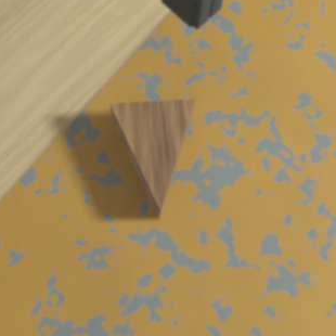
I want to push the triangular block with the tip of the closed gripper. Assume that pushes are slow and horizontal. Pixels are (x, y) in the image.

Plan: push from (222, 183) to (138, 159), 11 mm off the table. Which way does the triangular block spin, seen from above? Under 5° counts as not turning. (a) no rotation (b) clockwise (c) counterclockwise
b
